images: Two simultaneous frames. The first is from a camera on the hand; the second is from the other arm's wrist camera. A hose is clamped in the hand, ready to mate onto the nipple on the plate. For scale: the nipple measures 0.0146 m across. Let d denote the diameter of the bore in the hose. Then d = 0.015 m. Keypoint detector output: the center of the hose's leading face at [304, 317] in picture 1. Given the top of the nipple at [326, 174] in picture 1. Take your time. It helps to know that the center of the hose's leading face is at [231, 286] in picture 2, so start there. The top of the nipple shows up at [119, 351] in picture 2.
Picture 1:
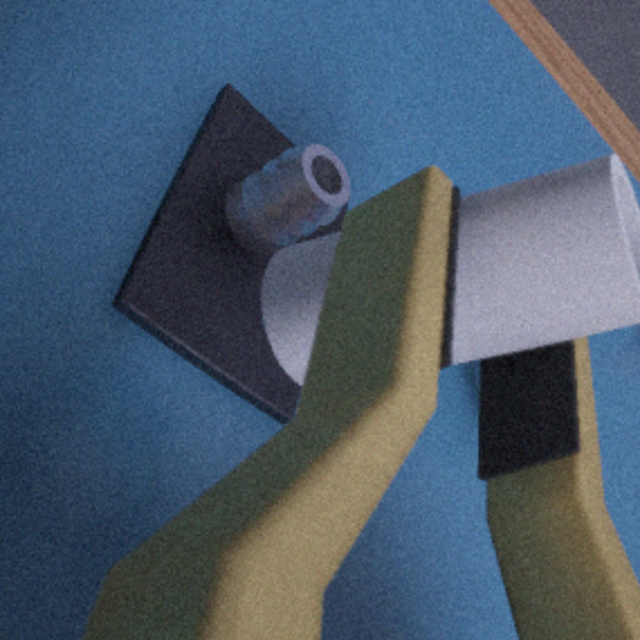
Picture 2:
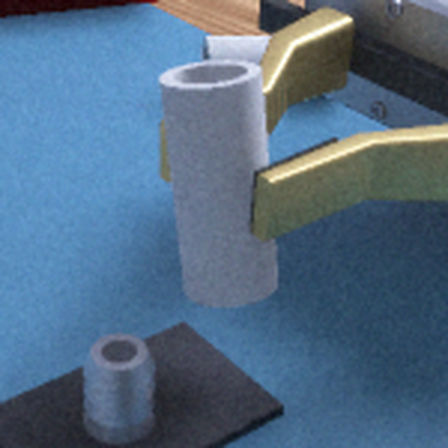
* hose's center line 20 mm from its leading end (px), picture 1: [432, 287]
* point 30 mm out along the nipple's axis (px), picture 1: [469, 89]
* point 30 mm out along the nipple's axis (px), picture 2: [119, 225]
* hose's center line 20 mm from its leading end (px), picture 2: [222, 200]
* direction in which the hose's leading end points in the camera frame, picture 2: [0.09, 0.91, 0.40]
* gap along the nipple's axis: 2.4 mm
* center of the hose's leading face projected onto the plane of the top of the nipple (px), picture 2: [230, 295]
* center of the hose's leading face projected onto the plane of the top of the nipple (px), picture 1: [293, 323]

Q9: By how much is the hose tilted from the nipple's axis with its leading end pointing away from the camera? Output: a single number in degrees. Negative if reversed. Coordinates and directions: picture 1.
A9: -7

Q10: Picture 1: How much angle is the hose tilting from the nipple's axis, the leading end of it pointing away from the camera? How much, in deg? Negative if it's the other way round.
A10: -7

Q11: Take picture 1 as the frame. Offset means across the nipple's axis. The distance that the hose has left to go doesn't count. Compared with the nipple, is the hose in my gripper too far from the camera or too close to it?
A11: It's too close to the camera.
